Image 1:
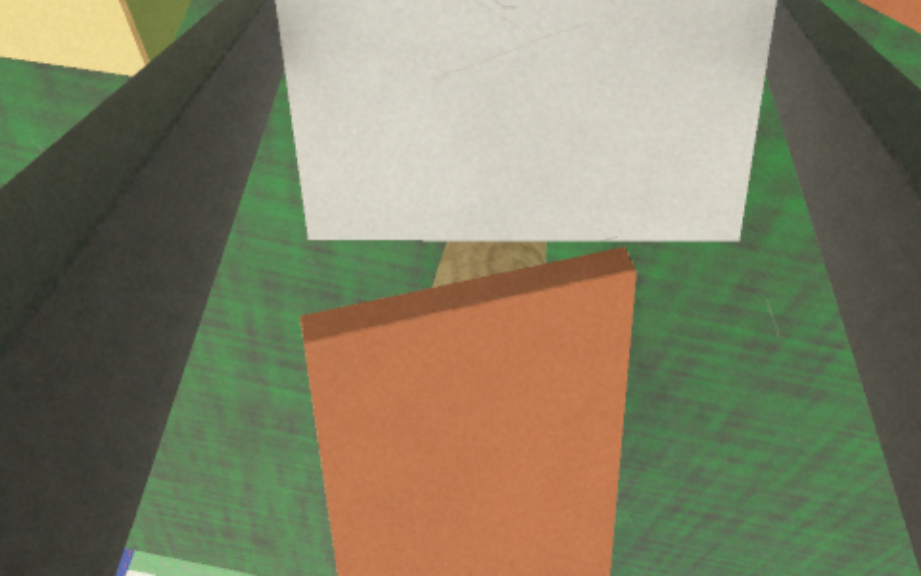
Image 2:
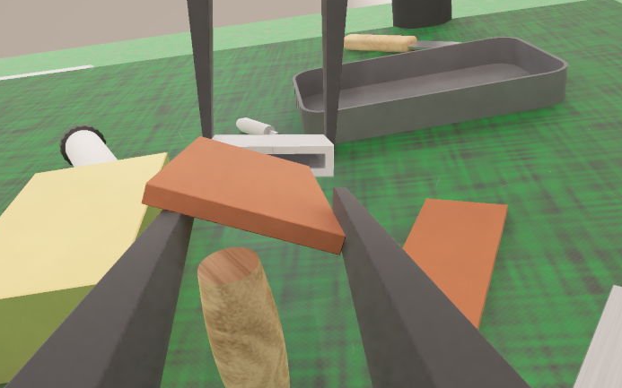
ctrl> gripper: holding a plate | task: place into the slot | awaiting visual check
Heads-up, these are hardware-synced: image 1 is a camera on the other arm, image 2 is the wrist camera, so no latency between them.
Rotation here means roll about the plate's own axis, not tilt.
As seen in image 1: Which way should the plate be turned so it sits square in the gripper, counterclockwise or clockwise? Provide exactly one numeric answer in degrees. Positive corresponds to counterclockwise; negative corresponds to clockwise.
-16
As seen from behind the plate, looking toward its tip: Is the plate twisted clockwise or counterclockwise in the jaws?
Clockwise
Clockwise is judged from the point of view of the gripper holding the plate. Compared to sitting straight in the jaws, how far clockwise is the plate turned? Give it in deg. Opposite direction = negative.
16
